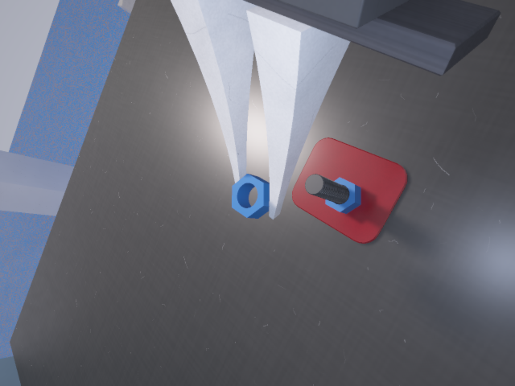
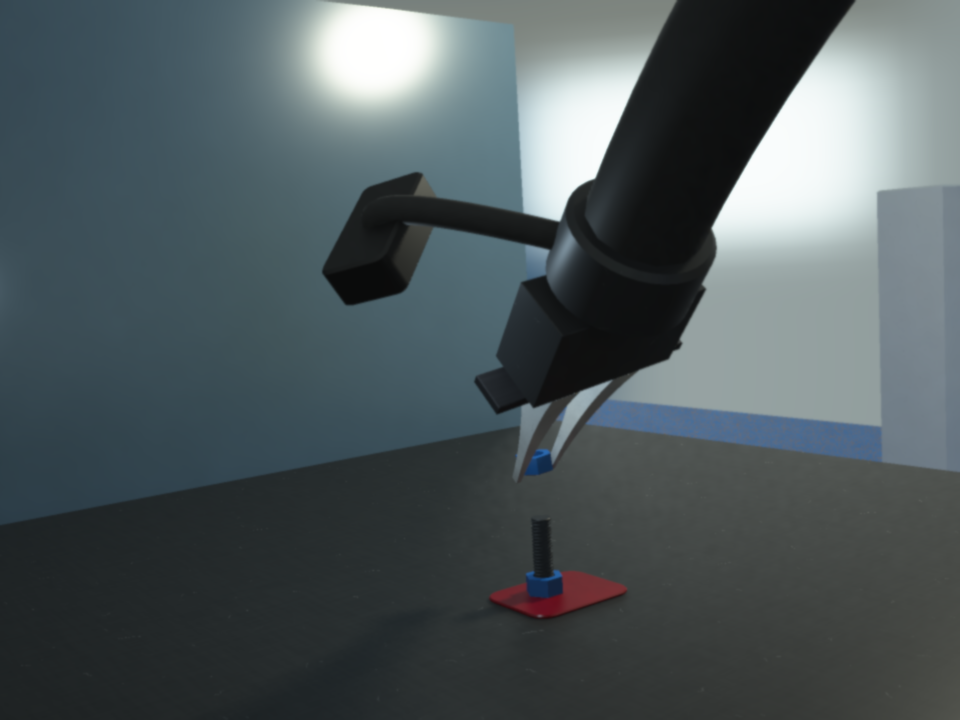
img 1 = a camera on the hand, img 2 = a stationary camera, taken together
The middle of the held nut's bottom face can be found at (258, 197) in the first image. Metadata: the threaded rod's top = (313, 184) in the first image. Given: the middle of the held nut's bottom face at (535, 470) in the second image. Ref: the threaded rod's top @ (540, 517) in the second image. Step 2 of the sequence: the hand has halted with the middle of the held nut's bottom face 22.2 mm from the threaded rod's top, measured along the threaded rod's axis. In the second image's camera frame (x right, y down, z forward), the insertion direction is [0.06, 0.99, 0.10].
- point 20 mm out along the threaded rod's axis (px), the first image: (294, 176)
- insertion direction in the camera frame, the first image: [0.62, 0.17, 0.77]
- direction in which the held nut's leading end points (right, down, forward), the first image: [0.56, 0.11, 0.82]
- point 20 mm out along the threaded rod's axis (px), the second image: (539, 482)
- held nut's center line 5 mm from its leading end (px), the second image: (534, 462)
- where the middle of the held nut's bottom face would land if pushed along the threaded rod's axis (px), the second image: (537, 507)
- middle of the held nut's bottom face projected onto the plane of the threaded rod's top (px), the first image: (282, 203)

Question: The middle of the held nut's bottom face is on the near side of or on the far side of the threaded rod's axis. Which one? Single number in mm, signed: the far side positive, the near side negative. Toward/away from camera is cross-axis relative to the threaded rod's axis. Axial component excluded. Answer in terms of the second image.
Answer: 22

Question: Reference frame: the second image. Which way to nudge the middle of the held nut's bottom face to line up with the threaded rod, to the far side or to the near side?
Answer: near side

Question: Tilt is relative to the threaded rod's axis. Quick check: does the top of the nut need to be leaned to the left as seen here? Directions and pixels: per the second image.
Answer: No.

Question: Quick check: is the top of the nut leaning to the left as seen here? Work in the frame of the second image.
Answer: Yes.

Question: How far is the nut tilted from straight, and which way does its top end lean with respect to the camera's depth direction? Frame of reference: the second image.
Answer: 3 degrees, top end toward the camera

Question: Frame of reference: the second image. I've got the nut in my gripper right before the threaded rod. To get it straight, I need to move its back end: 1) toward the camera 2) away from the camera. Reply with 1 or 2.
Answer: 2

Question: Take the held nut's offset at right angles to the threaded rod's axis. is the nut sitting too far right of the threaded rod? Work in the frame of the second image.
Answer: no

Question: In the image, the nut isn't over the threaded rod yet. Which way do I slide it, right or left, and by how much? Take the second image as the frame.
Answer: Right, 2 mm

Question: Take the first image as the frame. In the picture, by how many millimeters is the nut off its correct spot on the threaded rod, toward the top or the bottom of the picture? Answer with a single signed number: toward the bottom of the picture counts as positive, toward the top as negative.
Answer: +16 mm
